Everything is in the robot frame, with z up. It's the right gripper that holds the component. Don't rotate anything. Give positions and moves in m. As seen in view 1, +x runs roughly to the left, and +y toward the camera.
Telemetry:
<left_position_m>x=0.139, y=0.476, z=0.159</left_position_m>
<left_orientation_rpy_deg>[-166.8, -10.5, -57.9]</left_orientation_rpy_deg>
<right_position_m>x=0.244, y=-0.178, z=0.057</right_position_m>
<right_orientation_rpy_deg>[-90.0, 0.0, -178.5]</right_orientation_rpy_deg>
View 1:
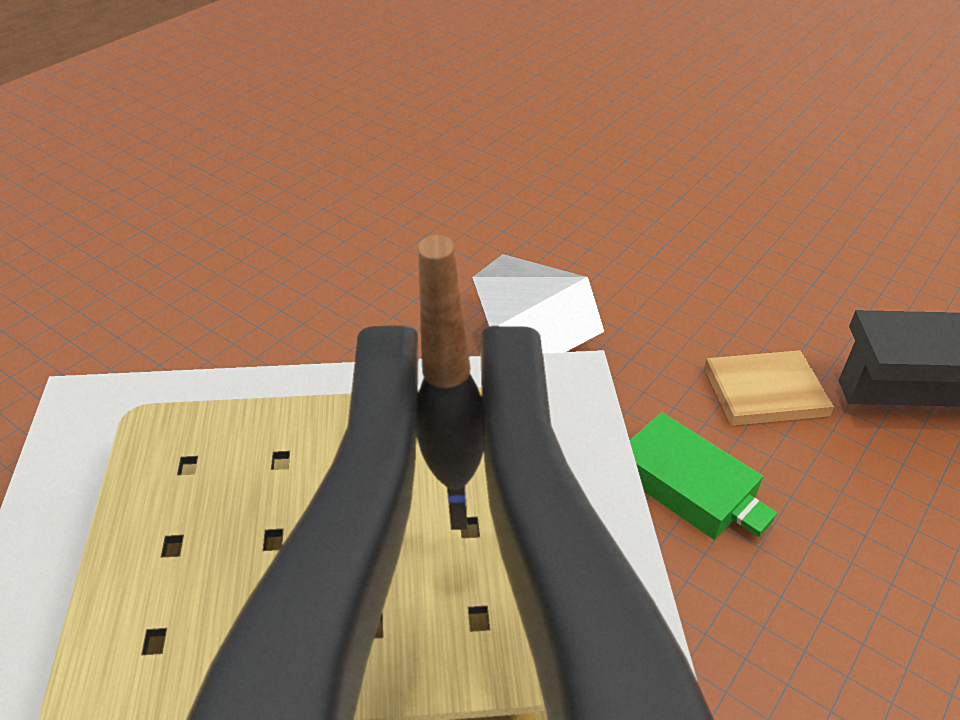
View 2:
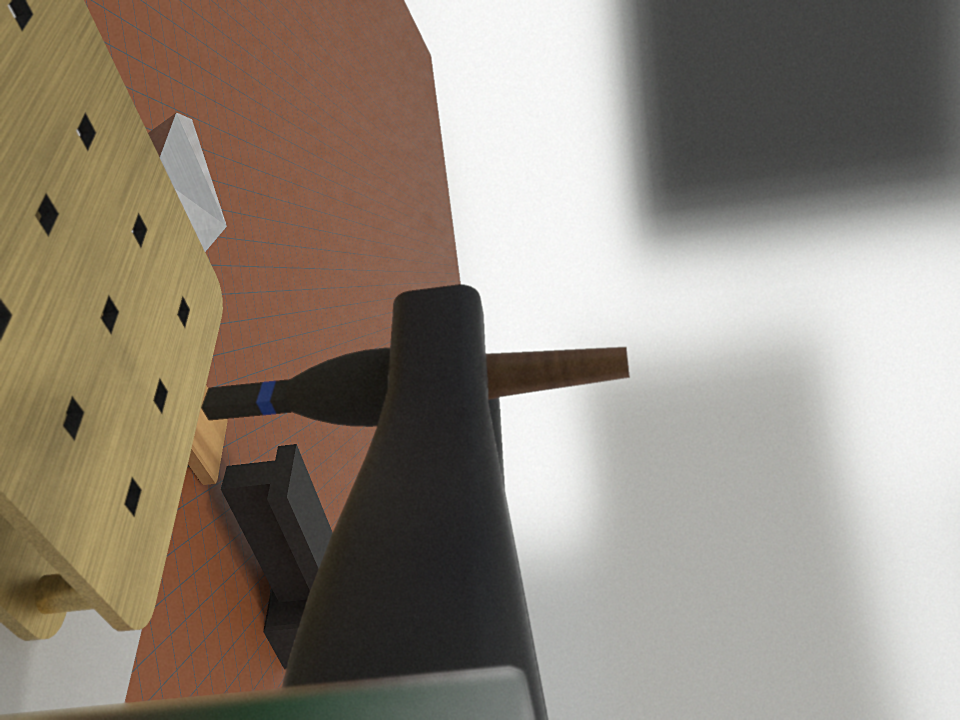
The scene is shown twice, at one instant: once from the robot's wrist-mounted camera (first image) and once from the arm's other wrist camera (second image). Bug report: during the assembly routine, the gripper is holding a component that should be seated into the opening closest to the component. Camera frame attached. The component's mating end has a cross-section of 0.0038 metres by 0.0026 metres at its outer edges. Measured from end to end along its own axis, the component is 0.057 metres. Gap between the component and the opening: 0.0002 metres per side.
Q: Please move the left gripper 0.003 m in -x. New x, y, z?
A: x=0.136, y=0.476, z=0.159
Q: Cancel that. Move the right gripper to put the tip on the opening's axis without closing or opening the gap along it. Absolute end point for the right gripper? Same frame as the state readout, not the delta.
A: x=0.242, y=-0.183, z=0.057
